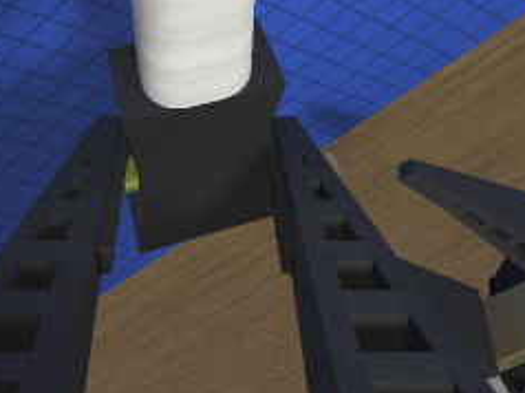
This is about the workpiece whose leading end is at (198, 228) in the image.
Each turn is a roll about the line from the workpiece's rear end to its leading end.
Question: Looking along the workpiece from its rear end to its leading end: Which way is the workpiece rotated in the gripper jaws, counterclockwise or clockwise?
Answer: Counterclockwise
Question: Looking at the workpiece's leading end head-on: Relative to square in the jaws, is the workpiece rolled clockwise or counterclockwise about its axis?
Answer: Clockwise
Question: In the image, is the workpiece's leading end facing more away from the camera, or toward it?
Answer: Away
